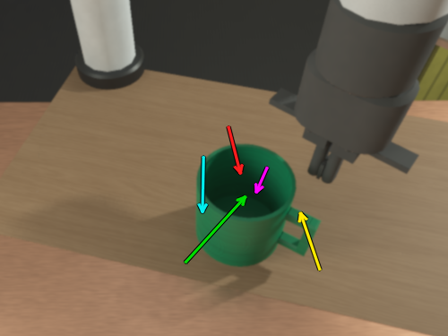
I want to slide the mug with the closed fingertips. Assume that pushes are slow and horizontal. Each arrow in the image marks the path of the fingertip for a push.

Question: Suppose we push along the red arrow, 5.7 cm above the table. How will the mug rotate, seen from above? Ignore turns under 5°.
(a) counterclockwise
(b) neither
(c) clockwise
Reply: b
